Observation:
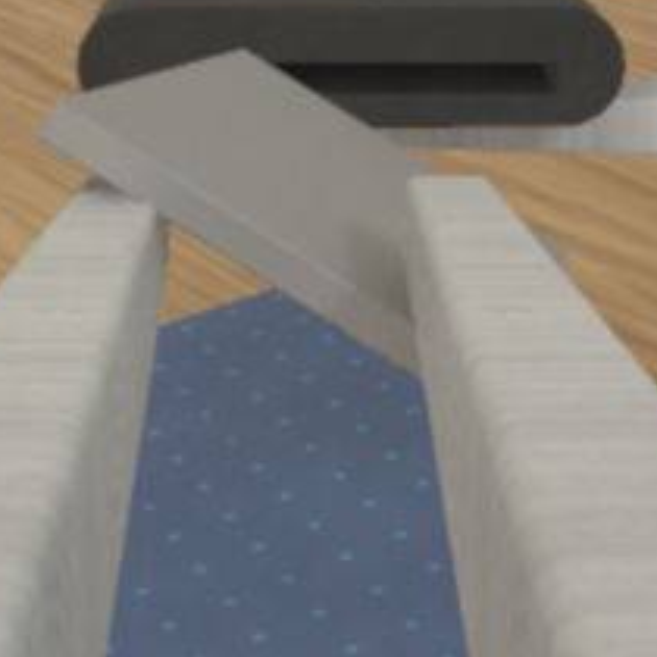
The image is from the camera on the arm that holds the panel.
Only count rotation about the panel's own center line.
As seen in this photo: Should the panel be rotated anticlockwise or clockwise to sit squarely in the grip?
Anticlockwise
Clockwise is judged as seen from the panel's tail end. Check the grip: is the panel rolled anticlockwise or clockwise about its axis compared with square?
Clockwise
